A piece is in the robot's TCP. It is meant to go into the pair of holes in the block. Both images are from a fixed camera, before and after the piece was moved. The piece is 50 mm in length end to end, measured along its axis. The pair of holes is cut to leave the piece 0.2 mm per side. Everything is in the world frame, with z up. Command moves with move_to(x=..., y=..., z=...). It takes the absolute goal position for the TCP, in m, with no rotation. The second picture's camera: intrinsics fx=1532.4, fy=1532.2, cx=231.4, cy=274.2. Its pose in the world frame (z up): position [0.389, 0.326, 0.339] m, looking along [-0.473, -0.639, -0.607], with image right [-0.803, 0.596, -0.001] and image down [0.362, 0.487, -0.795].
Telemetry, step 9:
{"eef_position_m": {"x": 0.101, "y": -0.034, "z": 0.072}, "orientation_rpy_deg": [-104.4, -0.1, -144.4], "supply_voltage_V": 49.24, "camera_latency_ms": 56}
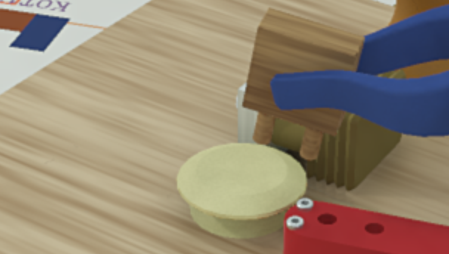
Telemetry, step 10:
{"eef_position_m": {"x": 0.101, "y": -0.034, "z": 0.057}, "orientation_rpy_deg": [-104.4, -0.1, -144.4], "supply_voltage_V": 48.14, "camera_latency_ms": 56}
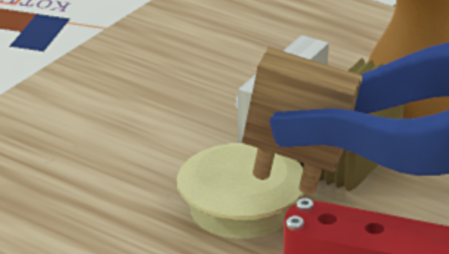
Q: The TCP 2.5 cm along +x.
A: move_to(x=0.126, y=-0.034, z=0.057)
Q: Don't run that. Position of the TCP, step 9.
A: {"x": 0.101, "y": -0.034, "z": 0.072}
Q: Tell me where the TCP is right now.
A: {"x": 0.101, "y": -0.034, "z": 0.057}
